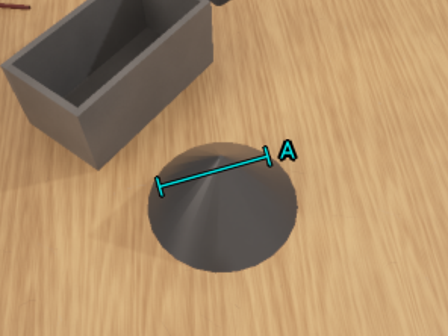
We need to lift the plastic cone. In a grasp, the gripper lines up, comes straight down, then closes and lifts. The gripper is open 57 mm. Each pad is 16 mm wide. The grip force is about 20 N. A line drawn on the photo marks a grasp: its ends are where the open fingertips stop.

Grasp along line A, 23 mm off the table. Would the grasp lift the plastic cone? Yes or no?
No
